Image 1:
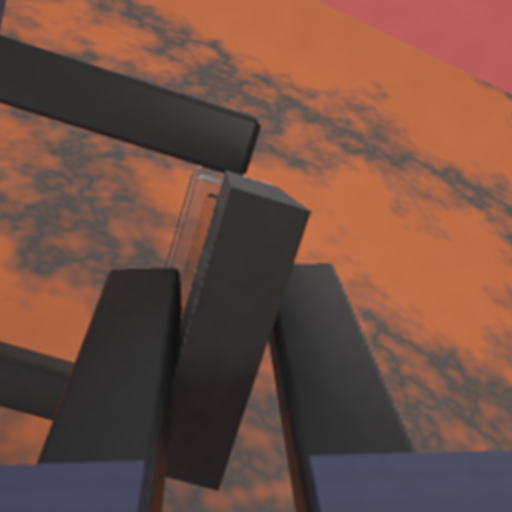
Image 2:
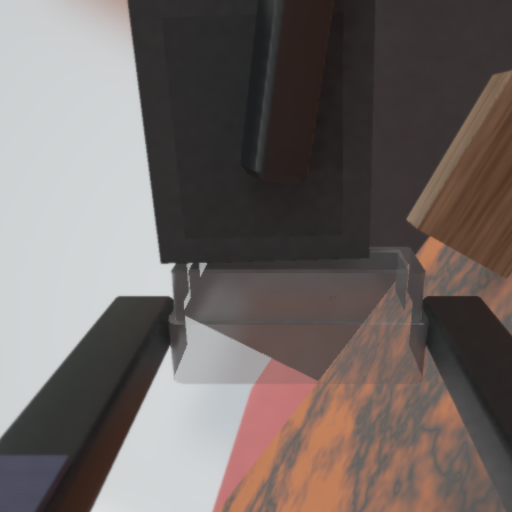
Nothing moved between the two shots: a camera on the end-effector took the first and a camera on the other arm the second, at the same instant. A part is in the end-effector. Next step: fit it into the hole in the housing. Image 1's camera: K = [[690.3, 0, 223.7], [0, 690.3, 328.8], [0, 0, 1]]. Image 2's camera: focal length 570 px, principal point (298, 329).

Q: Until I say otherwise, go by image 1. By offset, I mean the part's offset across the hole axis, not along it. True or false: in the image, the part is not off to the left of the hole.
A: True

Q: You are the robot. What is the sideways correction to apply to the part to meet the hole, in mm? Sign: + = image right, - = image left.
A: -3.1 mm

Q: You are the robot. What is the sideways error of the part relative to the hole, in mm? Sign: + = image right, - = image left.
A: +3.1 mm

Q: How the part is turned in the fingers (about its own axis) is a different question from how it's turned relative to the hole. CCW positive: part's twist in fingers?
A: -18°

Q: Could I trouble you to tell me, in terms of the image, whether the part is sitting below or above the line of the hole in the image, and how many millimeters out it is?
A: Above, 6.2 mm

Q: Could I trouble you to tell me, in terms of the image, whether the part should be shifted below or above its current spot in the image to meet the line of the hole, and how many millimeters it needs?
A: Below, 6.2 mm
